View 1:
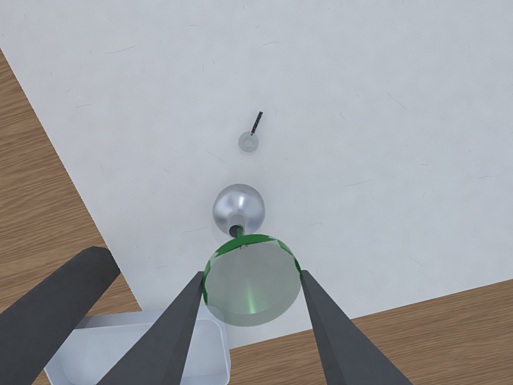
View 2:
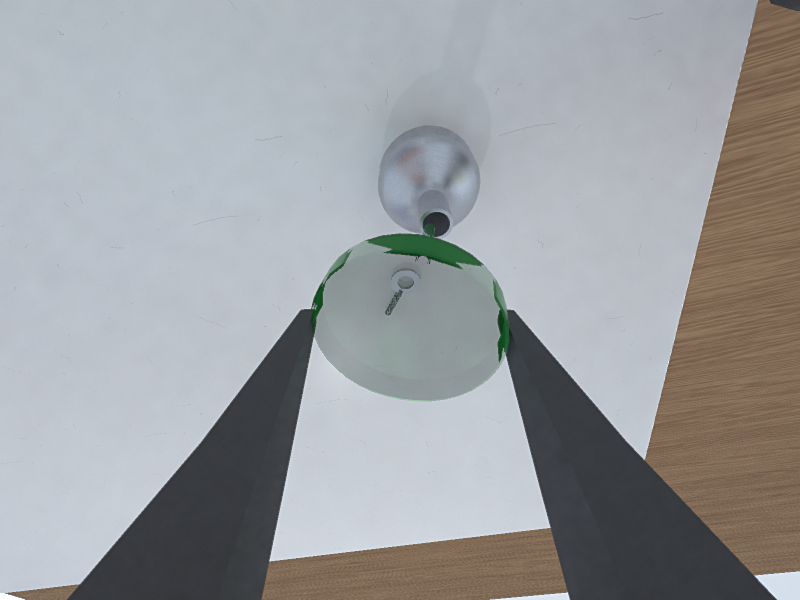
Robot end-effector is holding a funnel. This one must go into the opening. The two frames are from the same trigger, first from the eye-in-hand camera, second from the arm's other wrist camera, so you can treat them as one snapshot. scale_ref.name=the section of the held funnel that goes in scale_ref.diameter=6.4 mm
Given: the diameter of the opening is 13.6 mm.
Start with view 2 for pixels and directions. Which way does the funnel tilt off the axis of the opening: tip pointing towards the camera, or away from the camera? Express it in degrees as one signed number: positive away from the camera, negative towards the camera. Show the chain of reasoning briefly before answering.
Tip at (429, 228)
50 mm back along its center line: (417, 285)
If it were straight, that would be at (439, 288)
The difference has a component of 6.1 px towards the camera
At about 2.08 px/mm, that's 6.1 / 2.08 = 2.9 mm
Its back end leans asin(2.9 / 50) = 3° that way, so its tip points away from the camera
Answer: +3
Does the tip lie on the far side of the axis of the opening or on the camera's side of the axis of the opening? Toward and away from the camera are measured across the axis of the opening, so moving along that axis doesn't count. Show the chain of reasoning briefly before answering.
View 2: tip at (429, 228), opening at (436, 224)
View 1: tip at (239, 230), opening at (236, 231)
Let g be the gap along the axis, d the offset away from view 2's camera, and s the offset to the right in view 2
s ≈ -3.4 mm
In view 2 it looks 1.1 mm out along the axis: 0.46 g + 0.89 d + 0.02 s = 1.1
In view 1 it looks -1.7 mm out along the axis: 0.44 g - 0.83 d + 0.34 s = -1.7
Solving: g = 0.6 mm, d = 1.0 mm
Answer: Far side
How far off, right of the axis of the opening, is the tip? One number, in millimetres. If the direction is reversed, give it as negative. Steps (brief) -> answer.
Tip at (429, 228), opening at (436, 224)
Gap along the axis ≈ 0.6 mm
Pushed straight in, it lands at (429, 227)
Its miss has a component of 6.9 px left
Scale that way ≈ 2.04 px/mm
Offset = 6.9 / 2.04 = 3.4 mm
Answer: -3.4
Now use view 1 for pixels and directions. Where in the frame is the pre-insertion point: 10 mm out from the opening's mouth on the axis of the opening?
(235, 236)
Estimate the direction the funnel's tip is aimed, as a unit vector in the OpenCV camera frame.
[-0.19, -0.30, 0.94]
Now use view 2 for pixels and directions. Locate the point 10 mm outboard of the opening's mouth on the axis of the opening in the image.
(438, 234)
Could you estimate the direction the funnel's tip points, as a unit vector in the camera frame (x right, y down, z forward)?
[0.16, -0.59, 0.79]
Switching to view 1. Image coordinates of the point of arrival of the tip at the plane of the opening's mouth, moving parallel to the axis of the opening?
(239, 229)
